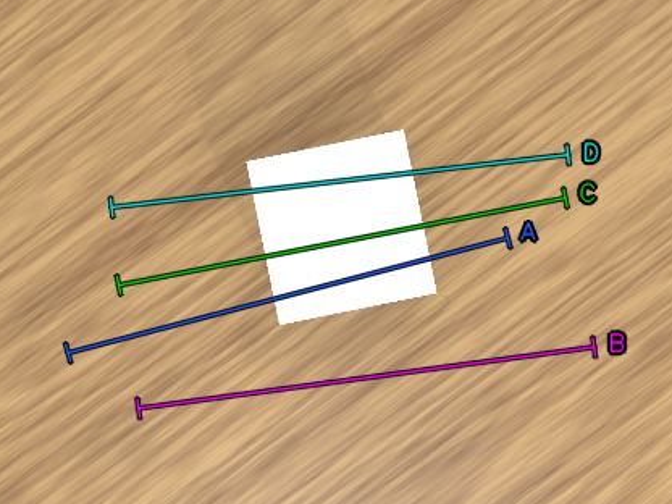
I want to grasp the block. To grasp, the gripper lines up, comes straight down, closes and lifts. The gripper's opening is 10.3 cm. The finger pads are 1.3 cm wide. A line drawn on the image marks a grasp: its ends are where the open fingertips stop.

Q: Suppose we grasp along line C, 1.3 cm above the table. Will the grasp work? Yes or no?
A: Yes
